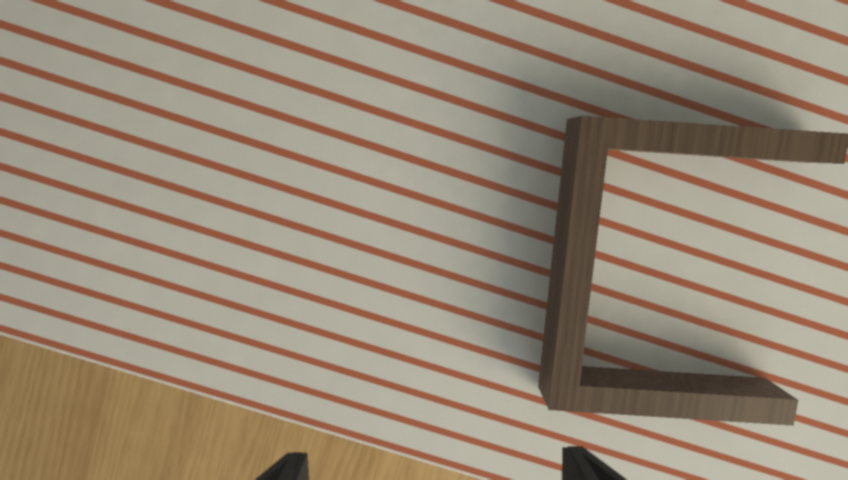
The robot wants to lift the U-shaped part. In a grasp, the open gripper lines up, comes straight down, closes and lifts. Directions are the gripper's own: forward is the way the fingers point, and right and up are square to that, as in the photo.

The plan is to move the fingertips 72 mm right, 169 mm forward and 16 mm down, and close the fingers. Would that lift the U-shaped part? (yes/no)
yes

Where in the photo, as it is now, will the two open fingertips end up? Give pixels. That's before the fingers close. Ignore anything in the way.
(518, 307) and (619, 304)

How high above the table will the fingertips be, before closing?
16 mm

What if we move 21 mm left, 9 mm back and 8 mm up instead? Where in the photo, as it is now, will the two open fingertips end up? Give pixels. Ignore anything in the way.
(189, 462) and (465, 457)

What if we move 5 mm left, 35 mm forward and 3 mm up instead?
(317, 387) and (510, 383)

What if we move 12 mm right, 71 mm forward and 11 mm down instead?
(389, 379) and (543, 375)

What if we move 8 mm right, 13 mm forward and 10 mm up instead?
(353, 397) and (582, 392)

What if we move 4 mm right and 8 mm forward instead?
(336, 451) and (572, 446)
